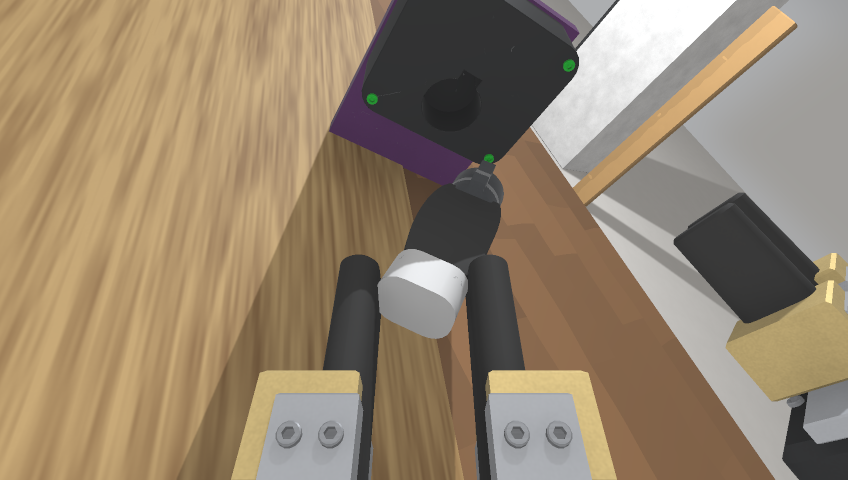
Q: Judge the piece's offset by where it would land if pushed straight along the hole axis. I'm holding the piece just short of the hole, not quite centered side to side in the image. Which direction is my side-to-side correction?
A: Leftward.

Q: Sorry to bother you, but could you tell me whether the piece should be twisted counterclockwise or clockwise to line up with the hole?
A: Clockwise

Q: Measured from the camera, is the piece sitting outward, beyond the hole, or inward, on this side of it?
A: Outward

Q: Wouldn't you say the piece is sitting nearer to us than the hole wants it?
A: No

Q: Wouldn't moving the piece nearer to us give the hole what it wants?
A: Yes

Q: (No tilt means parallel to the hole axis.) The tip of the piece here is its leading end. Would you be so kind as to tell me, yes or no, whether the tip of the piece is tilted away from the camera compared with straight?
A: Yes

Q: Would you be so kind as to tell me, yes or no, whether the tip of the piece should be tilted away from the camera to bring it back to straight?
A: No

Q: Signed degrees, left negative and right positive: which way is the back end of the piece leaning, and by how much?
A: -17°

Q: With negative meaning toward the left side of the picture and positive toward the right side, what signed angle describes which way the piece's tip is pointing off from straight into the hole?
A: +17°

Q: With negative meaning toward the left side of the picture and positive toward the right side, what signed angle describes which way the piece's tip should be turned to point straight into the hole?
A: -17°
